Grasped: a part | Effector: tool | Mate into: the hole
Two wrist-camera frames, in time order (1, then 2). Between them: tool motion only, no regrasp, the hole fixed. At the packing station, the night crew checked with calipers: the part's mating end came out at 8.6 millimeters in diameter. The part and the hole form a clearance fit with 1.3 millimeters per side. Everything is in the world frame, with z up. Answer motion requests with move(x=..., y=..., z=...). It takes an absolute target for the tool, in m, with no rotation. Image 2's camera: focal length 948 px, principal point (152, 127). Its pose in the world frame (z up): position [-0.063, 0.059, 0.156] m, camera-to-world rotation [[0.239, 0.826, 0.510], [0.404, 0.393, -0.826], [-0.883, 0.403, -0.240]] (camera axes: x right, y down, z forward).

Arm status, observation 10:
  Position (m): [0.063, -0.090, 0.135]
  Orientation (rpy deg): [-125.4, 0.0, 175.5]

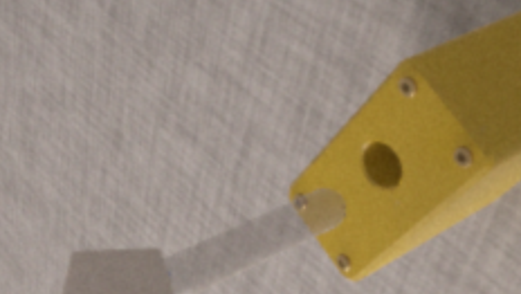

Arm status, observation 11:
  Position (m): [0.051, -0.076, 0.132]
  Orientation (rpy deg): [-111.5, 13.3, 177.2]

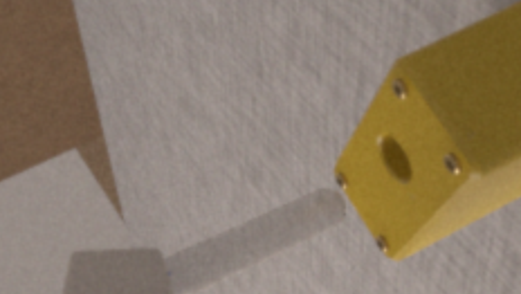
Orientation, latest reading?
[-111.5, 13.3, 177.2]

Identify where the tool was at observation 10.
[0.063, -0.090, 0.135]

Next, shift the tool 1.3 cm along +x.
move(x=0.064, y=-0.076, z=0.132)
